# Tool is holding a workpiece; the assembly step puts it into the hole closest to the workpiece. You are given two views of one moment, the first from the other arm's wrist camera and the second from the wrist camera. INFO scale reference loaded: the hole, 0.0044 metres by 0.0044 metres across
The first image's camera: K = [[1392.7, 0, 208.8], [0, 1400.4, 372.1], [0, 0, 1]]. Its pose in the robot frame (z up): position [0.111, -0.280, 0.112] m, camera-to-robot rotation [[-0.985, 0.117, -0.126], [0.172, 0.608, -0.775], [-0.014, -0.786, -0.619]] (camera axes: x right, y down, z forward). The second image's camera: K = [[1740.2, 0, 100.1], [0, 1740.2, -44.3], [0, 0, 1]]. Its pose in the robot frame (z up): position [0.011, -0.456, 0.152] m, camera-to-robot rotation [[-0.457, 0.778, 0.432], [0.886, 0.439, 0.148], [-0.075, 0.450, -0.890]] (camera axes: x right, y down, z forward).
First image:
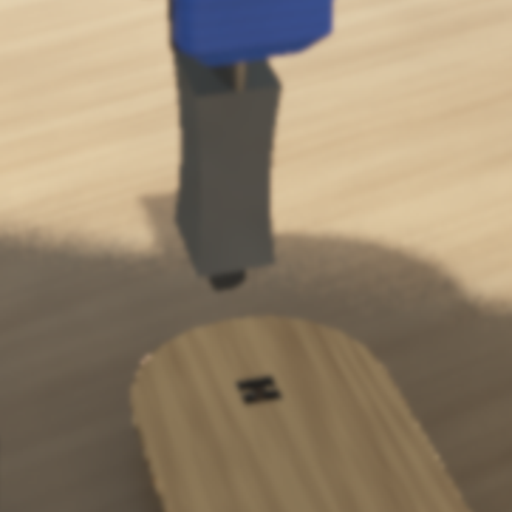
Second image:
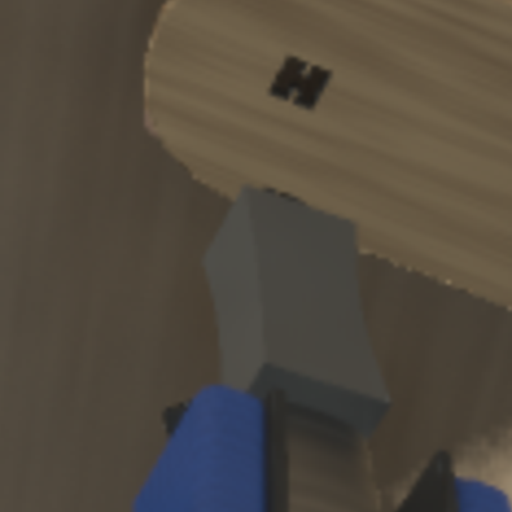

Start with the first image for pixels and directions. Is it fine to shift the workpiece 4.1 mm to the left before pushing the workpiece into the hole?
Not yet. That move goes the wrong way. Tilt the workpiece's tail end 4.3° further from the camera, pivoting on its tip. Move the workpiece 4.1 mm to the right. Then push it straight in.
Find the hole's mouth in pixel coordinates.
[258, 389]
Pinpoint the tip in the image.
[223, 284]
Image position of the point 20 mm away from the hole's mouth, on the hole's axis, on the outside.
[260, 250]
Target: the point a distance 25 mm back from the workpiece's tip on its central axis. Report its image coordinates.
[225, 92]
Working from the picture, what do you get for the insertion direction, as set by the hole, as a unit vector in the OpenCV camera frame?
[0.01, 0.79, 0.62]
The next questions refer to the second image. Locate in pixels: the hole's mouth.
[300, 83]
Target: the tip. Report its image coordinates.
[273, 199]
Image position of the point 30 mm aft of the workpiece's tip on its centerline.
[305, 440]
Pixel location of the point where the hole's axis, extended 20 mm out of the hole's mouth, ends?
[306, 201]
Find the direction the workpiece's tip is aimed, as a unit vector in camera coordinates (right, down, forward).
[0.01, -0.48, 0.88]
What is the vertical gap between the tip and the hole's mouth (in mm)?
15.3 mm
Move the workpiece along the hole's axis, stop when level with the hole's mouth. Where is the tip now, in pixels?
[271, 110]
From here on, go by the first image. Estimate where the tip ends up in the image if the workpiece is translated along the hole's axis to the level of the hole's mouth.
[224, 389]
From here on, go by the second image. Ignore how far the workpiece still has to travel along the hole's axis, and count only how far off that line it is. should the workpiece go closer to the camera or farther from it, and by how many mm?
closer to the camera, 3.0 mm
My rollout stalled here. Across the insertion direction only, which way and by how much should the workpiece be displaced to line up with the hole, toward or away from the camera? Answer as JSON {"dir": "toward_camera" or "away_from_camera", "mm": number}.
{"dir": "toward_camera", "mm": 3.0}
